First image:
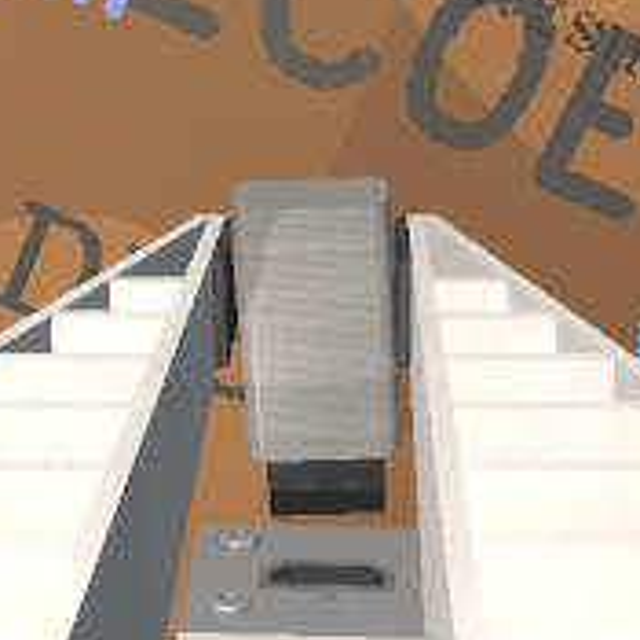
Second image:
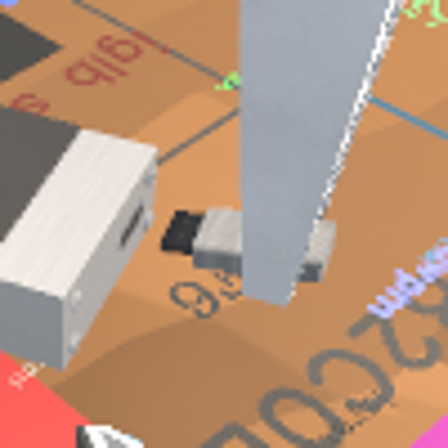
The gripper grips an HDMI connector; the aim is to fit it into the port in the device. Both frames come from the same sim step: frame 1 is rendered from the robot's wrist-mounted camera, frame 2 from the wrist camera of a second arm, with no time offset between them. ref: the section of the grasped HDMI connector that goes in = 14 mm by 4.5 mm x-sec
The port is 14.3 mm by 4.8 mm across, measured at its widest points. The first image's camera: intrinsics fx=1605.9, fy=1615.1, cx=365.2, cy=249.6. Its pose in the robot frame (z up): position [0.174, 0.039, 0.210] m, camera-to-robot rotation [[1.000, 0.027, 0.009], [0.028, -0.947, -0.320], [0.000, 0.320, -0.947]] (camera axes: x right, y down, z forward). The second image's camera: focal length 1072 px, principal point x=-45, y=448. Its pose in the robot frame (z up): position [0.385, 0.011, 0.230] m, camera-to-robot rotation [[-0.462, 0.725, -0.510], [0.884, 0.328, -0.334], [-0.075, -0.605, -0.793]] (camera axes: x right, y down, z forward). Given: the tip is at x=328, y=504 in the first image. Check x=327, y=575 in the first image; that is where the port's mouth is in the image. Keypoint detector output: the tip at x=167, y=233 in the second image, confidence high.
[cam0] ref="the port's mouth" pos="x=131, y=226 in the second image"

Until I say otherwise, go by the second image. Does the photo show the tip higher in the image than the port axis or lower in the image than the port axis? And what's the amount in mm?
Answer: higher, 0.7 mm
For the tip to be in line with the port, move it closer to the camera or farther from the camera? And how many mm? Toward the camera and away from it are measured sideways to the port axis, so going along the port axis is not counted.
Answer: farther, 0.7 mm
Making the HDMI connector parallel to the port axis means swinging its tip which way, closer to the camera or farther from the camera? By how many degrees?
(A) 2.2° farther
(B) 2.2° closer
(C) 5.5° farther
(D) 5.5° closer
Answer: B
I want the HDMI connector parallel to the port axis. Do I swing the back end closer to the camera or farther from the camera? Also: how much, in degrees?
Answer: farther, 2.2°
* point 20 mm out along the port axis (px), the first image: x=330, y=427
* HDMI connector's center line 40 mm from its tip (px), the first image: x=310, y=204
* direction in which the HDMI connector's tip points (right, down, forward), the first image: [0.04, 0.90, 0.44]
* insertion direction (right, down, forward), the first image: [-0.03, 0.95, 0.32]
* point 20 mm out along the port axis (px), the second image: x=202, y=245
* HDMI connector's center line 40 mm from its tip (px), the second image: x=322, y=251
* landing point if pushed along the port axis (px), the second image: x=131, y=223
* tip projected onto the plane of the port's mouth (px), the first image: x=327, y=579
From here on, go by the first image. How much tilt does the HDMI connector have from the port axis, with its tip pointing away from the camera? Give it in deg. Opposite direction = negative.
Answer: 7.5
